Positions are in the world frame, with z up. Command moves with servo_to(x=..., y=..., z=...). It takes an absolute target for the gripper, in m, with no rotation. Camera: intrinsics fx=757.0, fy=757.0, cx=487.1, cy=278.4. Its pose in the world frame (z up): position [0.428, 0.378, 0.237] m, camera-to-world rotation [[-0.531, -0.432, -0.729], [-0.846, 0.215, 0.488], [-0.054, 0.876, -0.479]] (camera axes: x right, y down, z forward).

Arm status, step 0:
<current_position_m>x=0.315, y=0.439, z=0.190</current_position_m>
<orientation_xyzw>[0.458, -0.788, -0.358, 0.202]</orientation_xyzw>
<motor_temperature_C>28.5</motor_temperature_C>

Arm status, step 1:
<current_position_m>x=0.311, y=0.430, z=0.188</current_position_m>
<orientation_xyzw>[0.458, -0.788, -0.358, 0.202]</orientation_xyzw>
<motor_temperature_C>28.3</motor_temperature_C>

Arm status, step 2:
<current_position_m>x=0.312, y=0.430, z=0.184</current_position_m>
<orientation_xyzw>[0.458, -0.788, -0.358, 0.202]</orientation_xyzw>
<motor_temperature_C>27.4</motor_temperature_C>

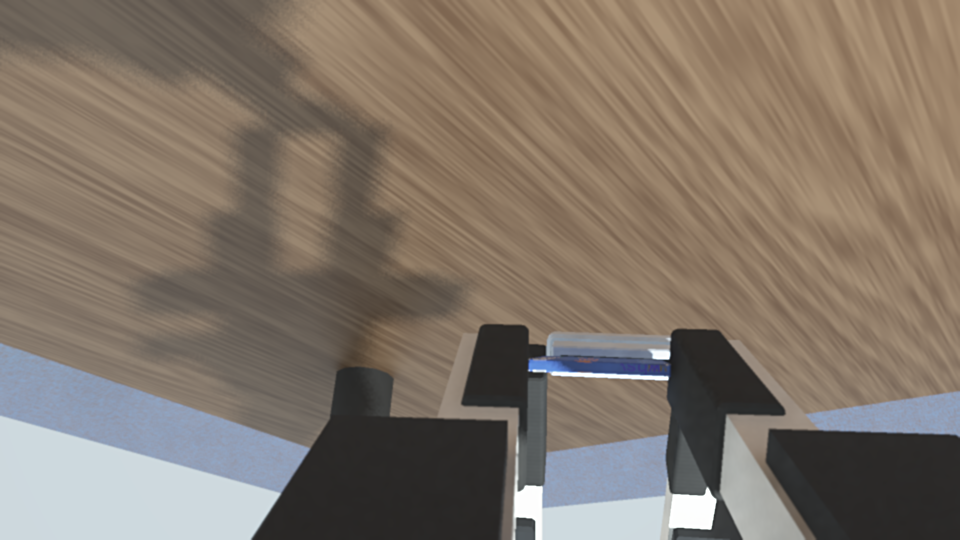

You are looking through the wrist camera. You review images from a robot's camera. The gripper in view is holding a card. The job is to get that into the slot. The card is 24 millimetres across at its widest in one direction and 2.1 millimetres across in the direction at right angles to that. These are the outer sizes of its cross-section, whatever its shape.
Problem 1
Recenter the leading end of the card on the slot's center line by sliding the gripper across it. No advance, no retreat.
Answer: servo_to(x=0.311, y=0.427, z=0.184)
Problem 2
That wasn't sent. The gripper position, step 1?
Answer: x=0.311, y=0.430, z=0.188
